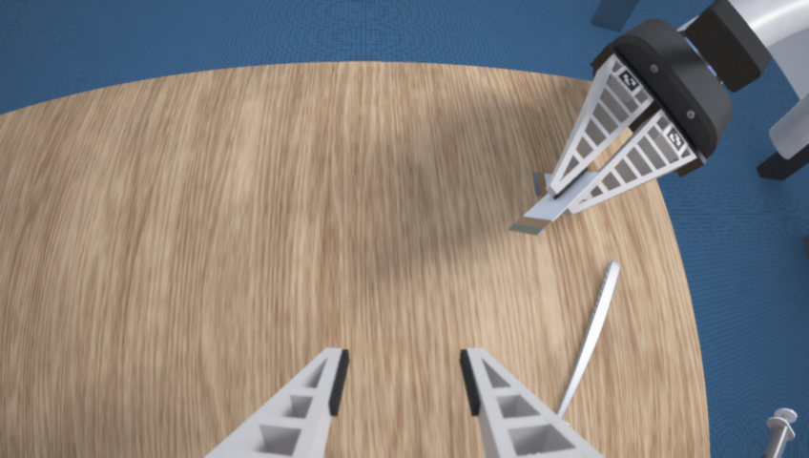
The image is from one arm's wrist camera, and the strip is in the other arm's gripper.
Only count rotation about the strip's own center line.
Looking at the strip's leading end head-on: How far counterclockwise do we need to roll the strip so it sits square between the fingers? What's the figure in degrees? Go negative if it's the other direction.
26
